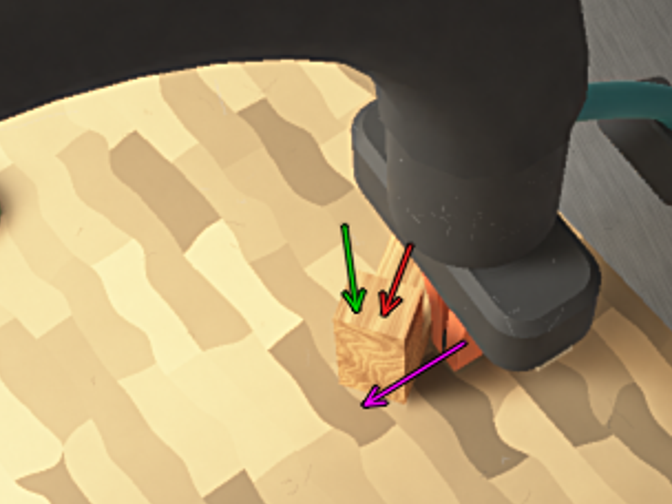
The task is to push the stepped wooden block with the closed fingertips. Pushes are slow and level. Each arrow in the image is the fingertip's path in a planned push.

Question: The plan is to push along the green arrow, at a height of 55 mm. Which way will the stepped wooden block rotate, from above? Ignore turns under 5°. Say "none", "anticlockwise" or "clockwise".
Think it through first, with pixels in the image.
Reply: The push goes from (344, 226) to (356, 309).
In the image, it goes mostly down.
The center of mass is at (391, 318). Projected to the push's height, it's at (390, 289).
The push's line passes left of the center of mass.
Pushing down, left of the center of mass, turns it counterclockwise.
Answer: anticlockwise
